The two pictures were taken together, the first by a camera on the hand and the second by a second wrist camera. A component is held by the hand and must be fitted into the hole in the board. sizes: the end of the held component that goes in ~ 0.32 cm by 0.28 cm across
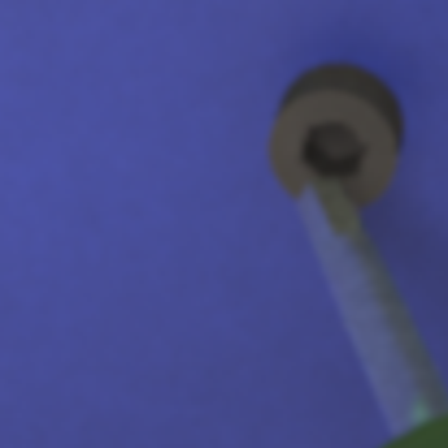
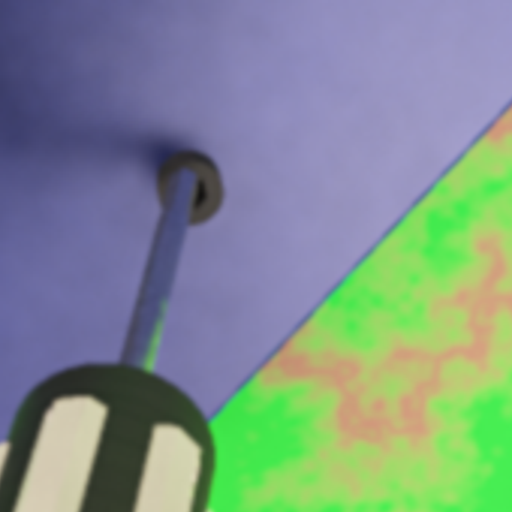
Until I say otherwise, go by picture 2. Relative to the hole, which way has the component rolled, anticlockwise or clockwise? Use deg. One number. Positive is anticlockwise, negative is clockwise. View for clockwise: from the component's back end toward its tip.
-14
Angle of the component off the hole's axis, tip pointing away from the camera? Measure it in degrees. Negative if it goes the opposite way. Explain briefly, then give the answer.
Tip at (184, 180)
50 mm back along its center line: (116, 436)
If it were straight, that would be at (220, 346)
The difference has a component of 71.7 px further from the camera
At about 10.59 px/mm, that's 71.7 / 10.59 = 6.8 mm
Its back end leans asin(6.8 / 50) = 8° that way, so its tip points nearer to the camera
=> -8
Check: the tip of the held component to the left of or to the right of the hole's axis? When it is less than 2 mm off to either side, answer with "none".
none
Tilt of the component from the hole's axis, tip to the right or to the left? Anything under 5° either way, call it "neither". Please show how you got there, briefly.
Tip at (184, 180)
50 mm back along its center line: (116, 436)
If it were straight, that would be at (220, 346)
The difference has a component of 122.9 px to the left
At about 11.49 px/mm, that's 122.9 / 11.49 = 10.7 mm
Its back end leans asin(10.7 / 50) = 12° that way, so its tip points to the right
=> right
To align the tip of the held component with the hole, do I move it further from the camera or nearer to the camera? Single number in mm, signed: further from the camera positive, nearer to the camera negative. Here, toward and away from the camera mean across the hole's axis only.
2.2
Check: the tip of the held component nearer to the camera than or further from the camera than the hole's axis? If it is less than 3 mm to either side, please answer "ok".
ok
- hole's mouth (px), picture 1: (332, 153)
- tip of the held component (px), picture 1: (324, 201)
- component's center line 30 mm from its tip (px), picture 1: (415, 402)
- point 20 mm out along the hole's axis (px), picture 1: (291, 295)
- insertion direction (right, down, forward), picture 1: [0.00, -0.55, 0.84]
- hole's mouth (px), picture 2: (191, 194)
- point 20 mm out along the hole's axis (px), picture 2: (204, 251)
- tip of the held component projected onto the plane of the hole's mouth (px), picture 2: (183, 175)
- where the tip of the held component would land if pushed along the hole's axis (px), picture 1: (327, 189)
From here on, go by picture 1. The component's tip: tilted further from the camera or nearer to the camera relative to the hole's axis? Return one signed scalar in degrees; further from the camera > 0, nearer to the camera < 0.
7
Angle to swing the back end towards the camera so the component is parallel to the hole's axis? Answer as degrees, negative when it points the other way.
-7
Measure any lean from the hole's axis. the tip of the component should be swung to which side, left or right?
right
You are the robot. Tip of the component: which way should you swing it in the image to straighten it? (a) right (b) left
a
